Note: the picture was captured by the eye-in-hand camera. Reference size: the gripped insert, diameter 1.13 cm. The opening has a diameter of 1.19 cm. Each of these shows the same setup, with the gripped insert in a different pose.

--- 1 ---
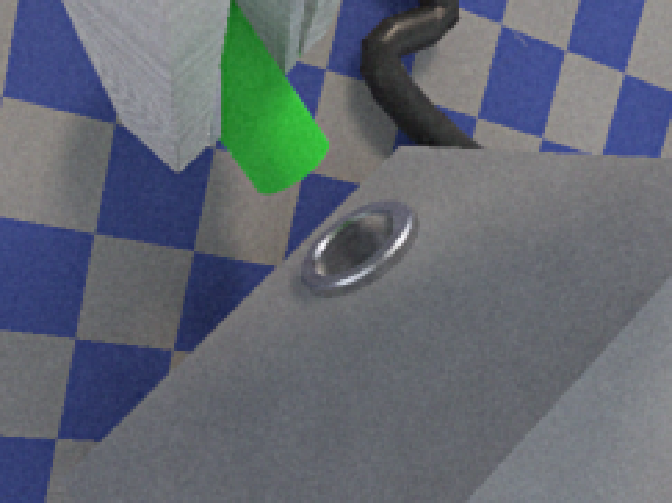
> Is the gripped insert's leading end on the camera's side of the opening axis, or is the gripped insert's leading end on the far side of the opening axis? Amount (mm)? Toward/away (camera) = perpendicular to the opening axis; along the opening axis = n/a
5.1 mm to the far side

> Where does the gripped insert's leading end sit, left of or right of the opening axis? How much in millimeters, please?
0.8 mm left

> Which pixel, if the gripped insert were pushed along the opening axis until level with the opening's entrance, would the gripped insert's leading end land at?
x=338, y=231

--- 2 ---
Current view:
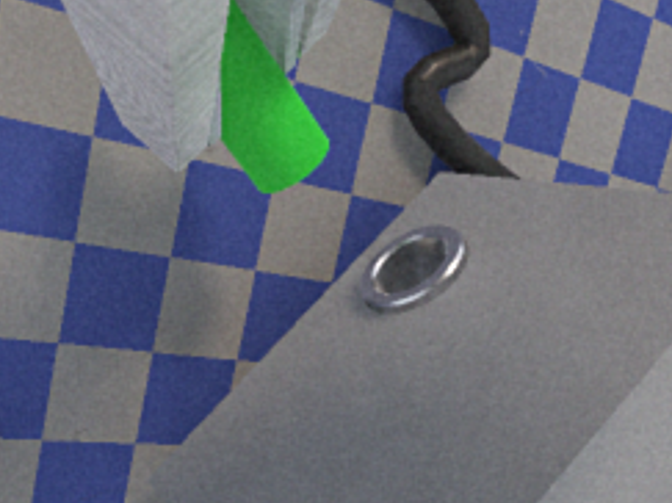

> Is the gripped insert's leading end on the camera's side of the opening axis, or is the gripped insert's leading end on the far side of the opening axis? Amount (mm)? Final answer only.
2.8 mm to the camera's side

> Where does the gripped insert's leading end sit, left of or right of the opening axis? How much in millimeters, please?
5.5 mm left

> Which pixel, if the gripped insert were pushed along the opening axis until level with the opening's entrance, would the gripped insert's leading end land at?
x=383, y=292

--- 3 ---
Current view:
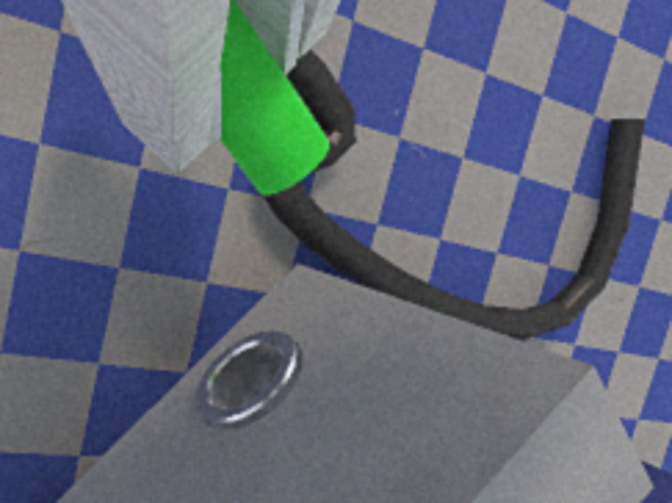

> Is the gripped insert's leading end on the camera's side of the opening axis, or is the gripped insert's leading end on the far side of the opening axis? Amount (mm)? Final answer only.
4.7 mm to the far side

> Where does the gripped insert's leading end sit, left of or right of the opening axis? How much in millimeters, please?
22.4 mm right

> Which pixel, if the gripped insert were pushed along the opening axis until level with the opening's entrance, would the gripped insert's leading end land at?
x=358, y=266

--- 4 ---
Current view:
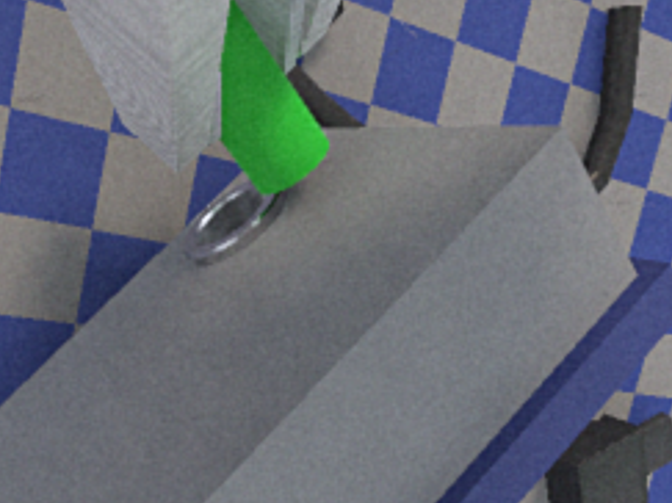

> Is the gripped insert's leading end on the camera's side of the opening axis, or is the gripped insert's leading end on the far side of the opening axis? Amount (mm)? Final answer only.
6.1 mm to the camera's side

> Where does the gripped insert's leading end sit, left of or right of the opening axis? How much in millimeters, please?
10.9 mm right

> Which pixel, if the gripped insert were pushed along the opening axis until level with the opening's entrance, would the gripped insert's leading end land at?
x=301, y=178

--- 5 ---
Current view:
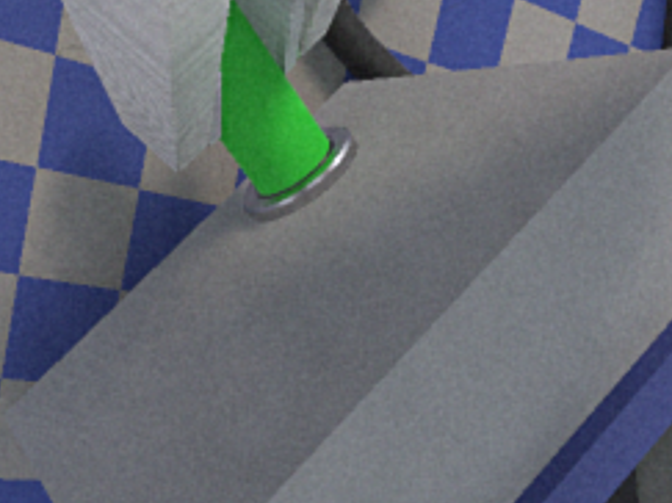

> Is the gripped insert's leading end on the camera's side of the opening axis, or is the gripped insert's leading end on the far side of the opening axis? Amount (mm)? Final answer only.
0.0 mm

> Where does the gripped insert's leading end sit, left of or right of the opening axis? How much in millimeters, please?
0.0 mm

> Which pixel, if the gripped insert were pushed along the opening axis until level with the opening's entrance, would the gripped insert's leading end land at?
x=293, y=166

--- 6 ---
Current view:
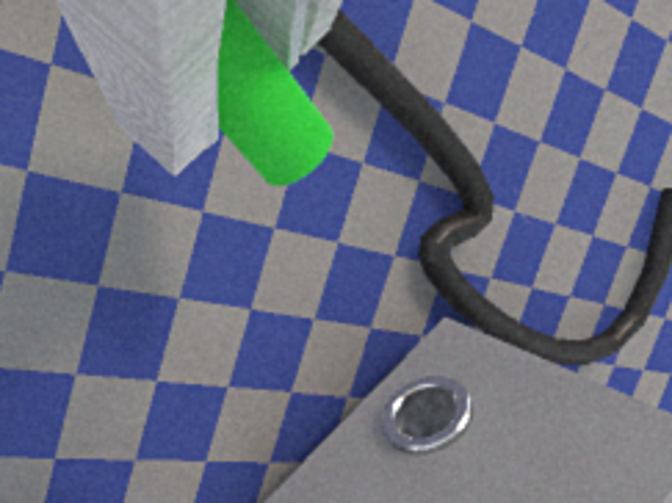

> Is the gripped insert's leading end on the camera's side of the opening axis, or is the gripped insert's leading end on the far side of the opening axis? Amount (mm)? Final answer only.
5.2 mm to the camera's side

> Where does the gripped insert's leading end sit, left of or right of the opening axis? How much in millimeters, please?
2.5 mm right

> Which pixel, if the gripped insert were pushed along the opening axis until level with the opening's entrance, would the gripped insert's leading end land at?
x=446, y=422

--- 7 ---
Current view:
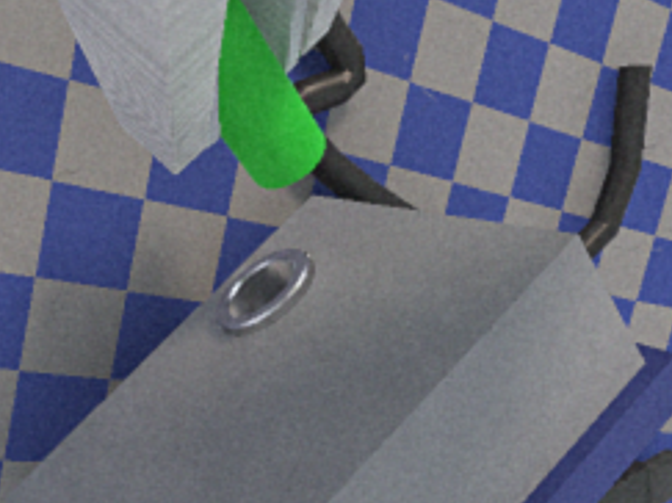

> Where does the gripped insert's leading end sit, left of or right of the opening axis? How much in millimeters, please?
14.3 mm right

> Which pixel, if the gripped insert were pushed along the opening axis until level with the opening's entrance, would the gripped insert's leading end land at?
x=342, y=235
